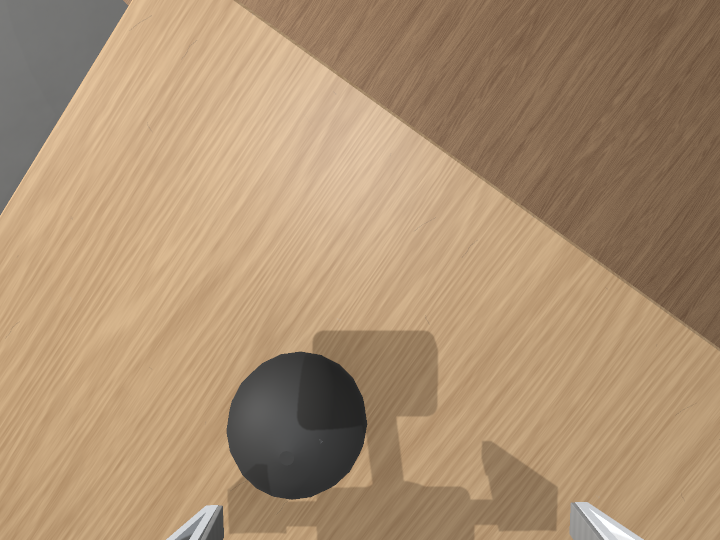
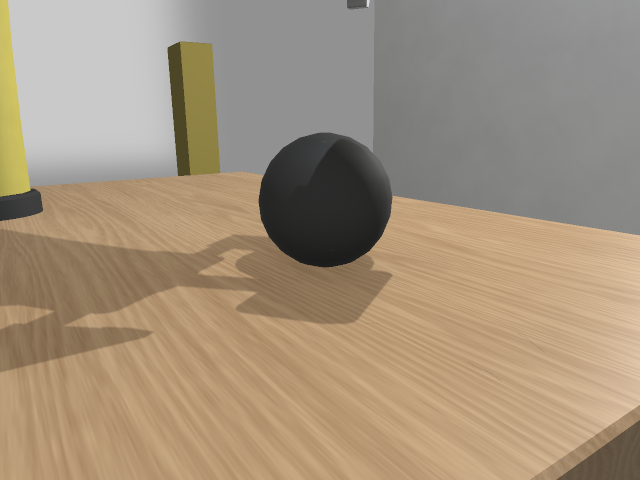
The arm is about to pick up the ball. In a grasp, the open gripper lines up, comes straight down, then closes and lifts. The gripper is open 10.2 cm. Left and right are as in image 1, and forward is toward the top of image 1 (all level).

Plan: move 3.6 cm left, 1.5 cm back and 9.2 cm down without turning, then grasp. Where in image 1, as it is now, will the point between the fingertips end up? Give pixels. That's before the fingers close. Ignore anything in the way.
[311, 425]

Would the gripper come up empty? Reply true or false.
false

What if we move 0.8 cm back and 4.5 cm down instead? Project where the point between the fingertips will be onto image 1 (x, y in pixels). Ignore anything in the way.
[386, 461]

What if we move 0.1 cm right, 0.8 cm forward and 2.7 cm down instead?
[394, 446]

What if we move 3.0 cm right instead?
[497, 519]

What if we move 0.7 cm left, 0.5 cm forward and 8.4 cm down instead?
[367, 392]

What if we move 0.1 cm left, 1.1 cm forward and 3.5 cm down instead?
[385, 429]

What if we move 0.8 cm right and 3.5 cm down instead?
[410, 456]

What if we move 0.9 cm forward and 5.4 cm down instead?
[385, 412]
